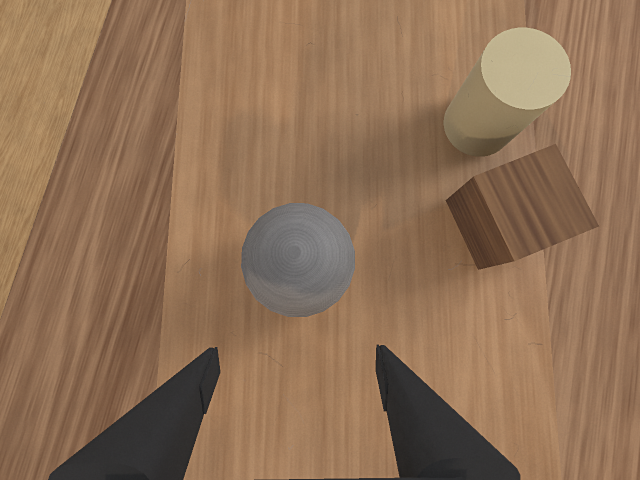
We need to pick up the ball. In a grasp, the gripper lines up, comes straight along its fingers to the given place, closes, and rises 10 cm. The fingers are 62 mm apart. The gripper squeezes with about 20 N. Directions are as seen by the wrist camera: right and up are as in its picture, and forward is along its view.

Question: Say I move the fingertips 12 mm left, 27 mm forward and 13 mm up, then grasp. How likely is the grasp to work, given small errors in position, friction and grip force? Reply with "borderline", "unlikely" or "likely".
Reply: unlikely
